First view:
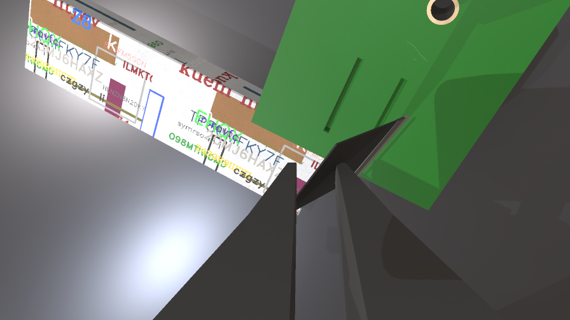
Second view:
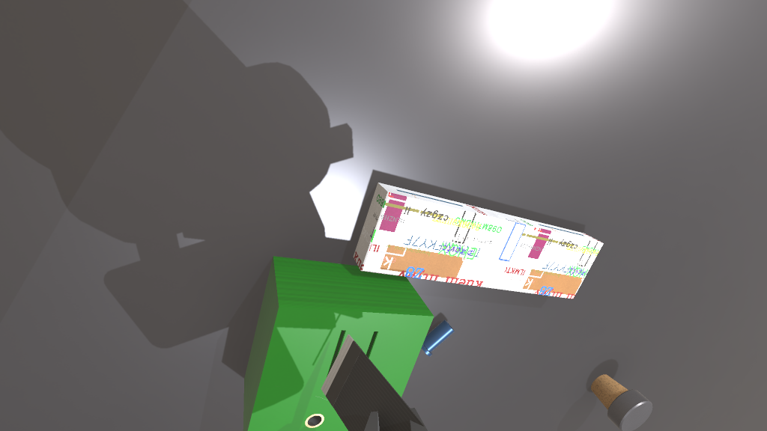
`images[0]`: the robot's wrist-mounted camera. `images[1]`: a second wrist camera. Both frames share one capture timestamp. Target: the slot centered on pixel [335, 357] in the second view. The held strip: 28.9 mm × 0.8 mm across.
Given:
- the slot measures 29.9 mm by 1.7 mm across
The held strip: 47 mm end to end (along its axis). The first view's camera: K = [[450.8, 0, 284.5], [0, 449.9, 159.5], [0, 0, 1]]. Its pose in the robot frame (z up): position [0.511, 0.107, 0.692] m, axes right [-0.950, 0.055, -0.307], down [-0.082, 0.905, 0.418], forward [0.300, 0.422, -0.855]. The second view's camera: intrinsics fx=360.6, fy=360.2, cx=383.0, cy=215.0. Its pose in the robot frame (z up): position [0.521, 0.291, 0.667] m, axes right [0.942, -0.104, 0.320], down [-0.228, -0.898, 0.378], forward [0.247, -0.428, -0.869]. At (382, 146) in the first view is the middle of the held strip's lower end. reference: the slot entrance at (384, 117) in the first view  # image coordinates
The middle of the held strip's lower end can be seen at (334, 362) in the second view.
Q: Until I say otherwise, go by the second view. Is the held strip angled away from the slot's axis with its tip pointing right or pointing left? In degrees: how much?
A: 17° left

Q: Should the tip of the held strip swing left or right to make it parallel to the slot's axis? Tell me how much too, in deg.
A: 17° right

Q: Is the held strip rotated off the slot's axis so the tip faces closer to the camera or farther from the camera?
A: Closer

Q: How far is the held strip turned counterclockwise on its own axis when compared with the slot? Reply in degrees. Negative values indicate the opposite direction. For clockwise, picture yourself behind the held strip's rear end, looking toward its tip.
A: -10

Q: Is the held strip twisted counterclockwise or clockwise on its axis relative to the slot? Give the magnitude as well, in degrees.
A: 10° clockwise

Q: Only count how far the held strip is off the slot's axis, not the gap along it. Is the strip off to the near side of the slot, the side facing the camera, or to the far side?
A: near

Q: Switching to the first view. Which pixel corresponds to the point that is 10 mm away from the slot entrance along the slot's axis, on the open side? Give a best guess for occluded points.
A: (380, 127)

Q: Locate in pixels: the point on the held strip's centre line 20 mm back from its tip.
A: (355, 160)

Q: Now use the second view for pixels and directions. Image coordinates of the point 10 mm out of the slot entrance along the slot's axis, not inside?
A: (339, 373)

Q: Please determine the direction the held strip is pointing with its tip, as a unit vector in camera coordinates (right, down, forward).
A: [-0.60, -0.43, 0.67]

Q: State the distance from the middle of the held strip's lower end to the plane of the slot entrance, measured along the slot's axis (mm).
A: 10

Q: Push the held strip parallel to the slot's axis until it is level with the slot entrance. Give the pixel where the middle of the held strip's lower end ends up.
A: (330, 346)

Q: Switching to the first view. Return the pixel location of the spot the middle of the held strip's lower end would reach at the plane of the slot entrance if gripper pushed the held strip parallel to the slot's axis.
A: (386, 136)

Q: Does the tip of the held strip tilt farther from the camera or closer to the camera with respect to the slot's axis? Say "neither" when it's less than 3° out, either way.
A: Farther

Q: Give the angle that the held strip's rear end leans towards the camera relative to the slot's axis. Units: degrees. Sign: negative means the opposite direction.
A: 5
